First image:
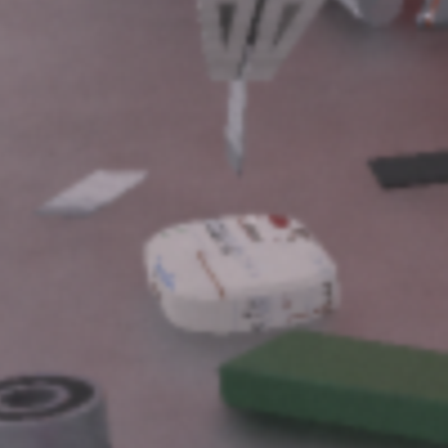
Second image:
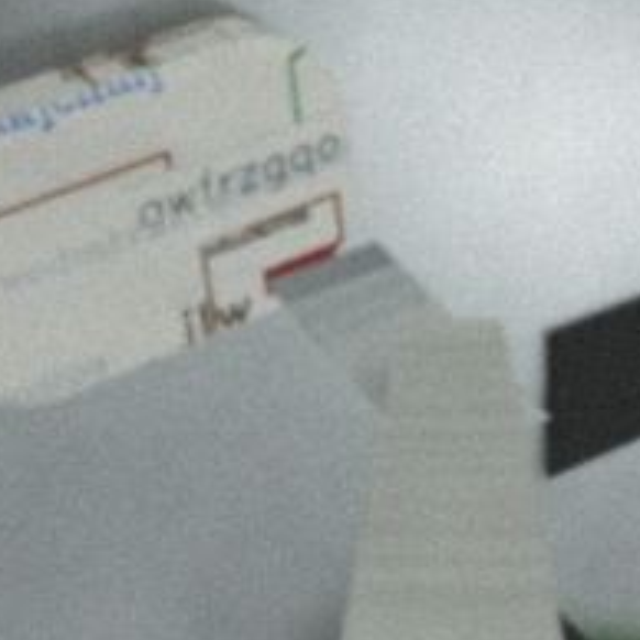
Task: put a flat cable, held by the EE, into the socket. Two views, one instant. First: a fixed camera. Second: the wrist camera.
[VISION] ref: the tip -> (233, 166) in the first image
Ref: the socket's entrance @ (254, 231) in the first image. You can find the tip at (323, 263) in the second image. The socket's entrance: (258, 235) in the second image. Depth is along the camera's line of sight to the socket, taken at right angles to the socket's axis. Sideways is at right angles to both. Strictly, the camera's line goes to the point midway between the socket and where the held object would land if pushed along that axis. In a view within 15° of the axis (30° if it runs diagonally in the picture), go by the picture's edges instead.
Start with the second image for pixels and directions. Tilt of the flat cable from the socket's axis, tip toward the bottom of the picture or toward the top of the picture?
Up
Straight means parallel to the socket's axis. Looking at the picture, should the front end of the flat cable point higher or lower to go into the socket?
lower
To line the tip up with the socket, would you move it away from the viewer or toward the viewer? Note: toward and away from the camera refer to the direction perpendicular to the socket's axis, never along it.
Away
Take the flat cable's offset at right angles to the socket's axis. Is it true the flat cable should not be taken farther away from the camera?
No
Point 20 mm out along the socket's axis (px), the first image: (244, 126)
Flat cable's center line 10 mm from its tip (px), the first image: (236, 113)
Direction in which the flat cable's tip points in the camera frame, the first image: [-0.04, 0.97, 0.25]
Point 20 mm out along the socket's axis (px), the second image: (368, 317)
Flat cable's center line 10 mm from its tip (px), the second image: (377, 321)
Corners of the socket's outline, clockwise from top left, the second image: (202, 250), (310, 208), (311, 220), (204, 263)
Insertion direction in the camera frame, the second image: [-0.58, -0.41, 0.71]
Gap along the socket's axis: 12.8 mm
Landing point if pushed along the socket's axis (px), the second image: (253, 212)
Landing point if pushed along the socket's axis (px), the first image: (239, 233)
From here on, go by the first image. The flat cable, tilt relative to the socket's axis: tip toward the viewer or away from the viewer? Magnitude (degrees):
2° away
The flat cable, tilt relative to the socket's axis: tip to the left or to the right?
Left
